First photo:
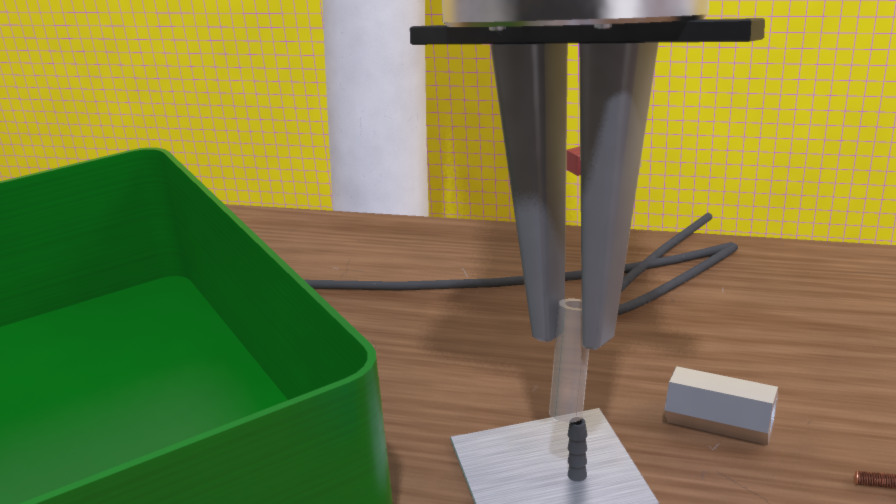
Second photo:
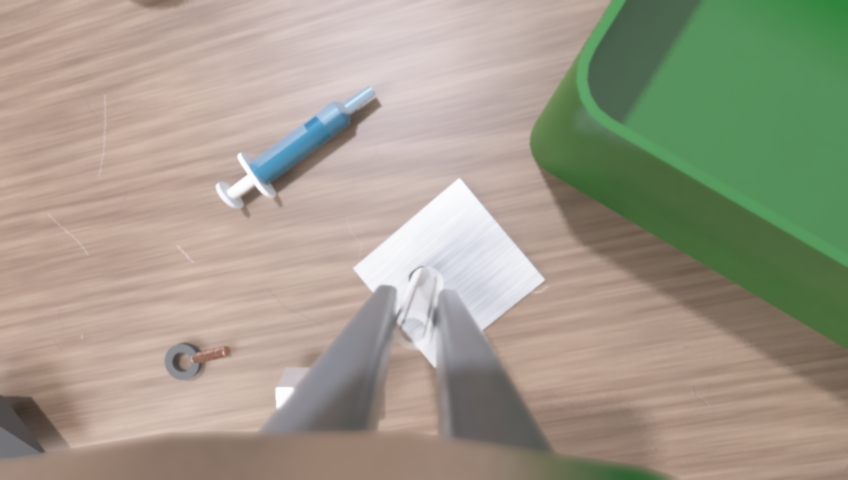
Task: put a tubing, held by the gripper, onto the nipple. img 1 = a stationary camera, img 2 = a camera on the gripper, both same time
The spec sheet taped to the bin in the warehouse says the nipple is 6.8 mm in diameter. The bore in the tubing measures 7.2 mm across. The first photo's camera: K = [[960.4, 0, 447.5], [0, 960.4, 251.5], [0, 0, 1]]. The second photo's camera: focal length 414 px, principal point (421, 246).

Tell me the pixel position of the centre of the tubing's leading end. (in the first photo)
(565, 415)
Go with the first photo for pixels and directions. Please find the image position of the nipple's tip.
(577, 421)
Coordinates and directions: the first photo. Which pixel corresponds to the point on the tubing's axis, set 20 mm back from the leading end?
(570, 361)
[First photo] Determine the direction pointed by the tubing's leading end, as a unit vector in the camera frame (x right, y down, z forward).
[-0.05, 0.96, 0.29]
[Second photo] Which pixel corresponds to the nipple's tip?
(415, 280)
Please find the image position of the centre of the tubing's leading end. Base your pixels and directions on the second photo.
(427, 281)
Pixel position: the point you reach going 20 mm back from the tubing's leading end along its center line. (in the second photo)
(421, 302)
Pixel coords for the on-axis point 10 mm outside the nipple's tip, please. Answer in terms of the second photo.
(412, 283)
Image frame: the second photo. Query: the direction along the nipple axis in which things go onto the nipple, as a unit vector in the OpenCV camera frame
[0.10, -0.03, 0.99]
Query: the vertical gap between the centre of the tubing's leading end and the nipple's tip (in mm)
1.3
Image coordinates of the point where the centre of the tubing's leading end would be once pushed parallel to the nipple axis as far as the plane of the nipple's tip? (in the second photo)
(427, 281)
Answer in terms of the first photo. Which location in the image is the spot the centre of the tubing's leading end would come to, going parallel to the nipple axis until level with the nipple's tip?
(565, 418)
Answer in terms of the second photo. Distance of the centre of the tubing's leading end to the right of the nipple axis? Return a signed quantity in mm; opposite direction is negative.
4.4
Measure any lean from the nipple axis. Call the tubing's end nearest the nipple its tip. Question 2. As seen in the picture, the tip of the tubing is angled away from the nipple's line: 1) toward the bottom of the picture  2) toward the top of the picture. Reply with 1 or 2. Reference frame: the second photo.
2
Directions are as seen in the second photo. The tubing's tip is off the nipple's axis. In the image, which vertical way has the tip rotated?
Up
